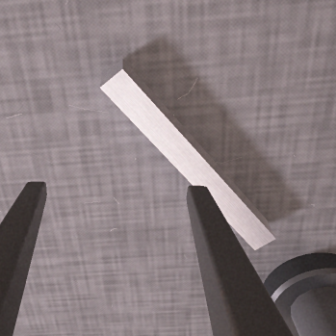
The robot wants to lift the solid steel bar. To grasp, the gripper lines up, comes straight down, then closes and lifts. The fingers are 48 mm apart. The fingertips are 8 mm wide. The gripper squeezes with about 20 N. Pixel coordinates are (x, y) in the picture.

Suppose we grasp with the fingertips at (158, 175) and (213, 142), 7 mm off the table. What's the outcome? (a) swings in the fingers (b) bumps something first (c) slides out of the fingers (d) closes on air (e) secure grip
e
